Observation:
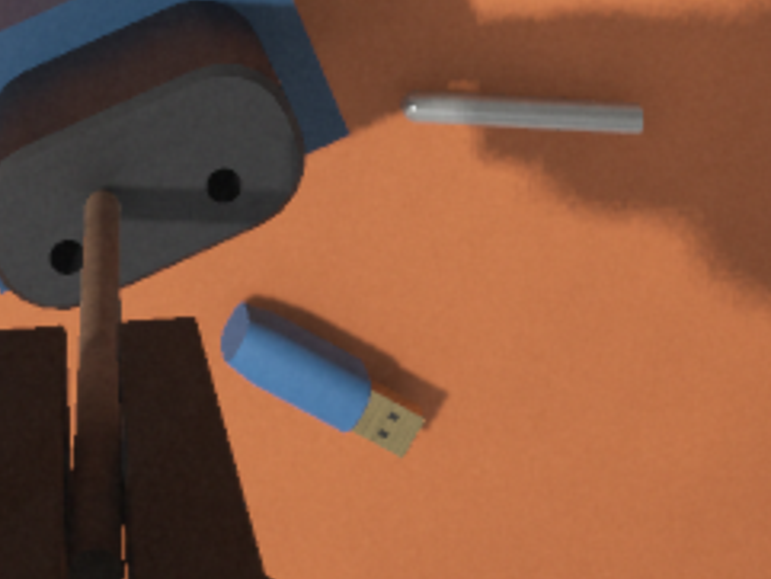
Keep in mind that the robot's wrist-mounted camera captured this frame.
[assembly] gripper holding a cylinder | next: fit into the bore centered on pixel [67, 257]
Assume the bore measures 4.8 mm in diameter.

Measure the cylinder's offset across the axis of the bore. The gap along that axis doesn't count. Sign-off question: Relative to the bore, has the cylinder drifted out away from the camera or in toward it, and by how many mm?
In toward the camera, 7.0 mm
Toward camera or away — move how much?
7.0 mm away from the camera.
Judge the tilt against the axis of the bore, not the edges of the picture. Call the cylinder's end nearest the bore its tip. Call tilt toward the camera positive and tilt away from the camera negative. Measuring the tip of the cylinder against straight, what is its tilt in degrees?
-3°
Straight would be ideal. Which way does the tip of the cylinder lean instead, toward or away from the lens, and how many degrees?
Away from the lens, 3°
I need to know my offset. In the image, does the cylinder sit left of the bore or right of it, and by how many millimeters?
Right of it, 5.0 mm
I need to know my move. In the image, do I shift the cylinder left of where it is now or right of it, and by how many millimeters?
Left of it, 5.0 mm
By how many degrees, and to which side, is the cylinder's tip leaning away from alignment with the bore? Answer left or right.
3 degrees, right
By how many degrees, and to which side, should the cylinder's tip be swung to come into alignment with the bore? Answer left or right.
3 degrees, left
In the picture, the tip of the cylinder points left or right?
right
